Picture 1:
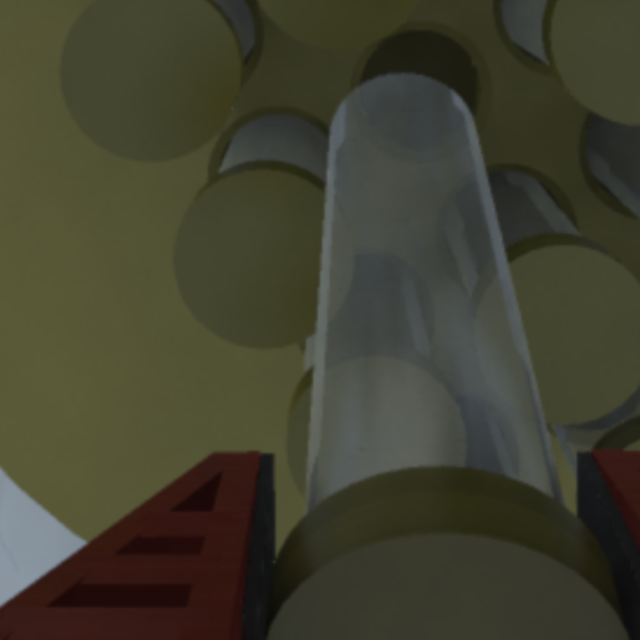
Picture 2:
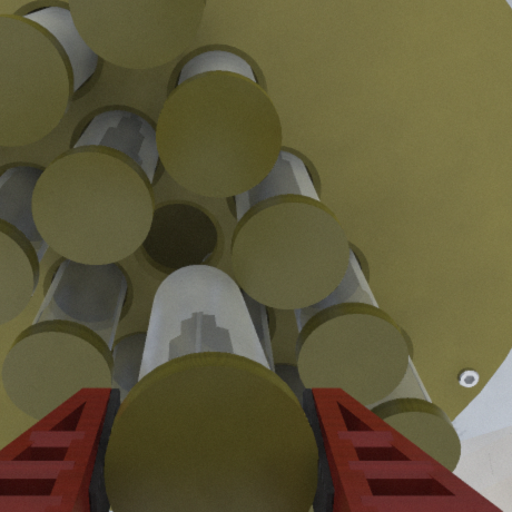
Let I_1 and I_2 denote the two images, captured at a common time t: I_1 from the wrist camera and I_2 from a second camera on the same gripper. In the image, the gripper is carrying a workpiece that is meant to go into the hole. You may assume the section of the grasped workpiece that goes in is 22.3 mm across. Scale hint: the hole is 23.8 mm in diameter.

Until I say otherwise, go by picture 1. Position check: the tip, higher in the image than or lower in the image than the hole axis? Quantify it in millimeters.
Higher, 0.2 mm
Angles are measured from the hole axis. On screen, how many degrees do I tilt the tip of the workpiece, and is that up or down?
15°, down
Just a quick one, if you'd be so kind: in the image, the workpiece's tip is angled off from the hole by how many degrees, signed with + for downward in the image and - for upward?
-15°
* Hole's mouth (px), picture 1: (421, 92)
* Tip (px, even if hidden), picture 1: (402, 137)
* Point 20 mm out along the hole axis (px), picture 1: (432, 112)
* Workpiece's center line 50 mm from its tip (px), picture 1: (421, 369)
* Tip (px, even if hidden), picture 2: (198, 308)
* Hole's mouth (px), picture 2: (178, 243)
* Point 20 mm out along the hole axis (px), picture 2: (174, 273)
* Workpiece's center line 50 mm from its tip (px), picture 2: (204, 381)
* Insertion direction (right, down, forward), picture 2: [0.00, -0.36, 0.93]
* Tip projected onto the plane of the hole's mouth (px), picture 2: (200, 243)
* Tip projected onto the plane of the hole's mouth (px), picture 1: (386, 91)
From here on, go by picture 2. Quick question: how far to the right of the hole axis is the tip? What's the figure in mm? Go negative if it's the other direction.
+6.8
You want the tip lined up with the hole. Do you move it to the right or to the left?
Left
